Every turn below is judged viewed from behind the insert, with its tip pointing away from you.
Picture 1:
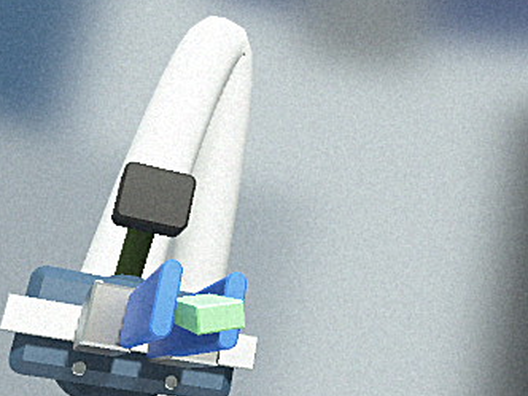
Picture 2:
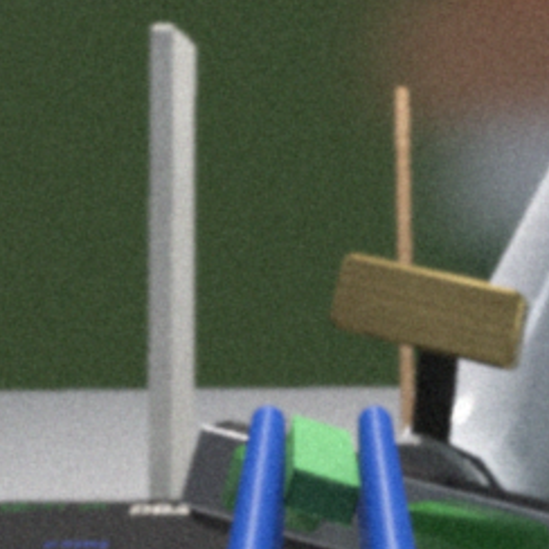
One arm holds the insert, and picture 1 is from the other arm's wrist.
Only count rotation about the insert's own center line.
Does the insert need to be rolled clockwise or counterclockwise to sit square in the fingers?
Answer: counterclockwise

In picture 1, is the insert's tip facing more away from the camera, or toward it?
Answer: toward
